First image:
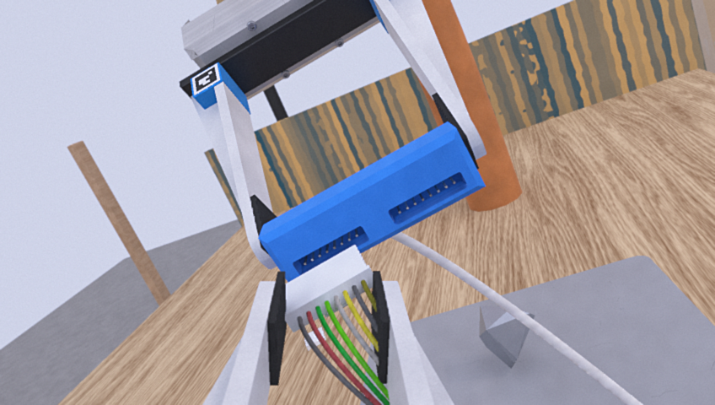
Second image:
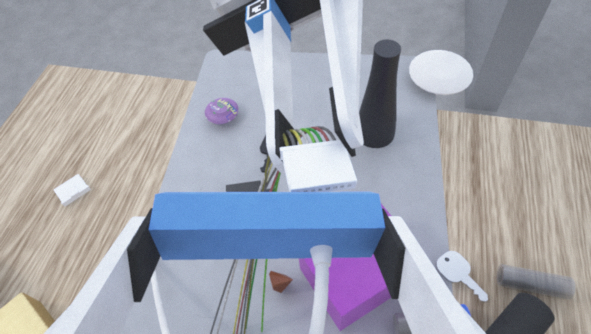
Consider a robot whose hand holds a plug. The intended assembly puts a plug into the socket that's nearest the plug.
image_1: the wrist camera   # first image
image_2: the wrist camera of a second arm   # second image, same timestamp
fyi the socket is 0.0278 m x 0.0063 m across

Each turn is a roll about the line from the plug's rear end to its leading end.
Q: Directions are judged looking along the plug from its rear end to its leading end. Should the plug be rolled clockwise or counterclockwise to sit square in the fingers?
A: clockwise
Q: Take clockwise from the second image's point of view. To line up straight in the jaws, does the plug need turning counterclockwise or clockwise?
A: counterclockwise
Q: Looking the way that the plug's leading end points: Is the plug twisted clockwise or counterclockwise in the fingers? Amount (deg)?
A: counterclockwise, 29°
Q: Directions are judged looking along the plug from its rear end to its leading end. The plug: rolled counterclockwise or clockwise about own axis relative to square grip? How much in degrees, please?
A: counterclockwise, 29°
